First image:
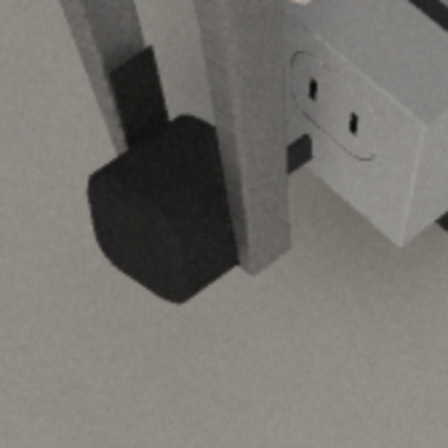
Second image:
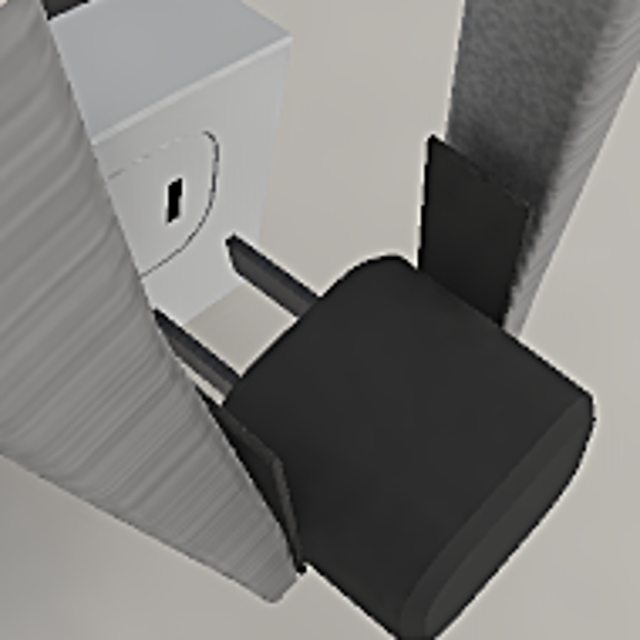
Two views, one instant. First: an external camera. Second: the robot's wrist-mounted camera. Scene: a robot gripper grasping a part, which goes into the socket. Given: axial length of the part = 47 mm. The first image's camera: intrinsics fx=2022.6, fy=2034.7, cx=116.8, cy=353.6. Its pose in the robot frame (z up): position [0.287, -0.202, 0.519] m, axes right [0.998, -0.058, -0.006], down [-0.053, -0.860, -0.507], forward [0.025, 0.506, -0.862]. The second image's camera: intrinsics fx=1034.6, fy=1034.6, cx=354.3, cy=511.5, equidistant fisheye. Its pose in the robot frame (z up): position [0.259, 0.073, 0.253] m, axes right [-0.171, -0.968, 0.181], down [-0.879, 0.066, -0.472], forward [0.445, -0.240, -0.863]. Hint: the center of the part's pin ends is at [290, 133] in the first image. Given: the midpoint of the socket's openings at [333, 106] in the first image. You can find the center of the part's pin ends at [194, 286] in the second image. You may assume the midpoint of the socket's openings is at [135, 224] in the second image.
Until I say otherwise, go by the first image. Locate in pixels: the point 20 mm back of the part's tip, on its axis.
[223, 179]

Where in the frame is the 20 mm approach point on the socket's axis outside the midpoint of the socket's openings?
[267, 156]

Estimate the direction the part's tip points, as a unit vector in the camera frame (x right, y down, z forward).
[0.75, -0.53, 0.39]

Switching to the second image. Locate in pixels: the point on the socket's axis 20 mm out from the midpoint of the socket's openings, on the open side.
[250, 320]

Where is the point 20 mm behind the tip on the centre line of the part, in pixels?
[319, 384]

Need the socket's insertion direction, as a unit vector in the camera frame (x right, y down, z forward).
[-0.73, -0.65, 0.20]

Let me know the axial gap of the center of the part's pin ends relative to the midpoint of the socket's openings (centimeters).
1.2

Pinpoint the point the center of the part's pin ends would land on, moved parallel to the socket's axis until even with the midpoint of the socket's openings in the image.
[127, 231]

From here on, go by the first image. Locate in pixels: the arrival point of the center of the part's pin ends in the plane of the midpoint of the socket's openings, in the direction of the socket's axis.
[329, 103]

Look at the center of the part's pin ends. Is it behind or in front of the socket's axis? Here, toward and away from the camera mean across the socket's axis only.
behind

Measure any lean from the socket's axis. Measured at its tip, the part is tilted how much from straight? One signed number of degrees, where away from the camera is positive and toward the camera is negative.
+4°

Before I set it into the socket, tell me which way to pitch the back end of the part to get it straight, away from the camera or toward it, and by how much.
Away from the camera by 4°

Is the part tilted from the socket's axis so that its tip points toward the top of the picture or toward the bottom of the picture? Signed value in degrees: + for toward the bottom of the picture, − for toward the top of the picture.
+2

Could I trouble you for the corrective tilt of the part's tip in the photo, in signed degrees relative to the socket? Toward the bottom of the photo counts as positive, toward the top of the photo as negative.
-2°

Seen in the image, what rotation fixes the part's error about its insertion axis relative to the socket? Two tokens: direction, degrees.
clockwise 16

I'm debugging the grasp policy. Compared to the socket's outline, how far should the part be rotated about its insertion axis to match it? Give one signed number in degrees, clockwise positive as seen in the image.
16°

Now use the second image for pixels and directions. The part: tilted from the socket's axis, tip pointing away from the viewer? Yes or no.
yes

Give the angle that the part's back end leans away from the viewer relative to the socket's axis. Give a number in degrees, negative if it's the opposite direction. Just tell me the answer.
-4

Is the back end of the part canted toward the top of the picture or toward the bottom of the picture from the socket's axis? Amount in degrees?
2° up

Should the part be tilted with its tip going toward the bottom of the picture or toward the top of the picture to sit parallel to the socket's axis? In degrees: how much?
2° up
